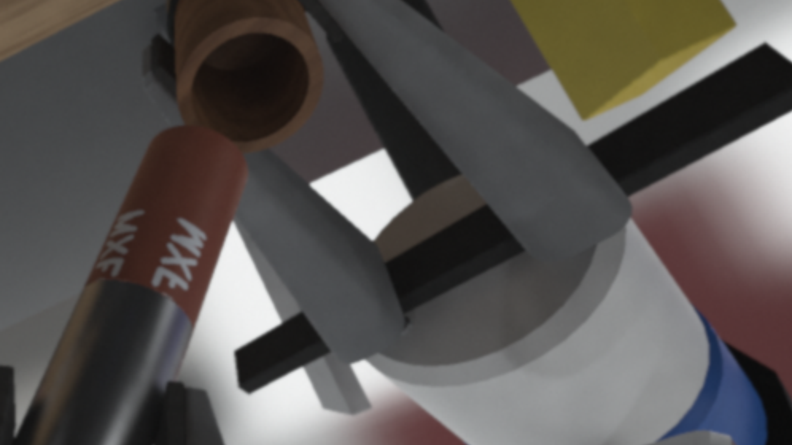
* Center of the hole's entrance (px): (248, 90)
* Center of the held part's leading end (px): (196, 165)
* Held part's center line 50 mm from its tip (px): (97, 410)
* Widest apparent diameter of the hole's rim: 123 px
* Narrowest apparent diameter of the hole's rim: 104 px
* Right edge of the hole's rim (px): (309, 78)
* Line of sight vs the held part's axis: 46°
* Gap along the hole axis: 0.4 cm
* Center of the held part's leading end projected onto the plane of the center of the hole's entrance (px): (195, 152)

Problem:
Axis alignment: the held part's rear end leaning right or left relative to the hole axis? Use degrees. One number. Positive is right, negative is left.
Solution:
-19

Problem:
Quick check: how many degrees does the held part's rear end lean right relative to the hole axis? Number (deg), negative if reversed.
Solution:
-19

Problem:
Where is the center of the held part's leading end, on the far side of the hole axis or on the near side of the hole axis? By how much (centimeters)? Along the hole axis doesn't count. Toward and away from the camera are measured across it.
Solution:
Far side, 1.0 cm

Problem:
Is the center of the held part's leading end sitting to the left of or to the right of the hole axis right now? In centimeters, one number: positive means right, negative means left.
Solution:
-1.0

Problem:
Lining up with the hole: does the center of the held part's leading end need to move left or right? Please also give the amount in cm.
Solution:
Right, 1.0 cm

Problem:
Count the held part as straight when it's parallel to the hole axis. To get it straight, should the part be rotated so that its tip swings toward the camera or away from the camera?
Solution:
Away from the camera

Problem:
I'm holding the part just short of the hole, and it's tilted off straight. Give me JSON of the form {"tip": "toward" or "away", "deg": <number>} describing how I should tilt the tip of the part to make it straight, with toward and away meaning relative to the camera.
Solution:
{"tip": "away", "deg": 9}
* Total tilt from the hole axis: 21°
